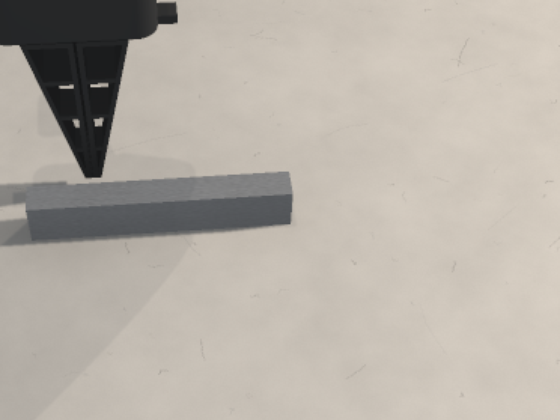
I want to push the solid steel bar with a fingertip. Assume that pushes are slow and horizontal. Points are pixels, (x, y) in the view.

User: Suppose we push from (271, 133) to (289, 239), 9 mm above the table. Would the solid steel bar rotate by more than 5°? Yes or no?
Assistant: Yes
